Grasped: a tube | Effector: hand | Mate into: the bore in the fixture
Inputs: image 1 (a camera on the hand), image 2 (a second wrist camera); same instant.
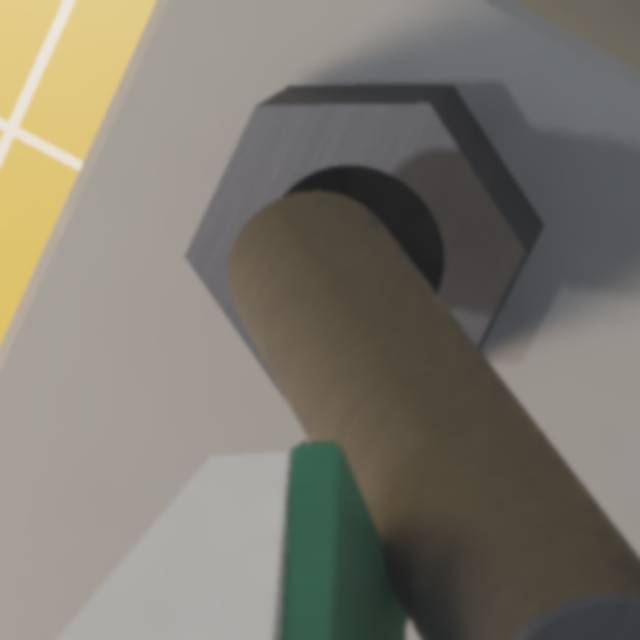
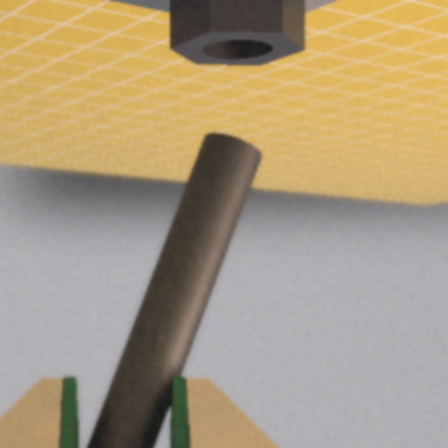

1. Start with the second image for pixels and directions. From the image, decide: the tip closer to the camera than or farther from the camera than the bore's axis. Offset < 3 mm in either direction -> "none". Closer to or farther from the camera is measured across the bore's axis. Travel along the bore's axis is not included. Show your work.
The second image: tip at [233, 147], bore at [237, 49]
The first image: tip at [314, 274], bore at [355, 253]
Let g be the gap along the axis, d the offset away from the second image's camera, and s the offset to the right in the second image
s ≈ -0.6 mm
In the second image it looks 12.9 mm out along the axis: 0.96 g + 0.27 d = 12.9
In the first image it looks -0.7 mm across the axis (down is positive): -0.83 d - 0.56 s = -0.7
Solving: g = 13.1 mm, d = 1.2 mm
Answer: none
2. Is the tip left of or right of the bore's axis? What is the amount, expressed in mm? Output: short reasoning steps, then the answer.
Tip at [233, 147], bore at [237, 49]
Gap along the axis ≈ 13.1 mm
Pushed straight in, it lands at [232, 52]
Its miss has a component of 4.3 px left
Scale that way ≈ 7.37 px/mm
Offset = 4.3 / 7.37 = 0.6 mm
Answer: Left, 0.6 mm
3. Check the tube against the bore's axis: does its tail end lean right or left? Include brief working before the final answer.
Tip at [233, 147]
30 mm back along its center line: [156, 350]
If it were straight, that would be at [233, 366]
The difference has a component of 74.8 px left
At about 7.44 px/mm, that's 74.8 / 7.44 = 10.1 mm
Its tail end leans asin(10.1 / 30) = 20° that way, so its tip points right
Answer: Left
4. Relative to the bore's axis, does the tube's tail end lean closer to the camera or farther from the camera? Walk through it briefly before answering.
If it were straight, the tube would be seen about 80° from end-on
It's seen about 70° from end-on
Its tail end leans 80 - 70 = 10° closer to the camera, so its tip points farther from the camera
Answer: Closer
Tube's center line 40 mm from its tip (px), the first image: [517, 581]
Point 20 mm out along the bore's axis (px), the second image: [237, 196]
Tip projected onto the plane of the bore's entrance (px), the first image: [360, 230]
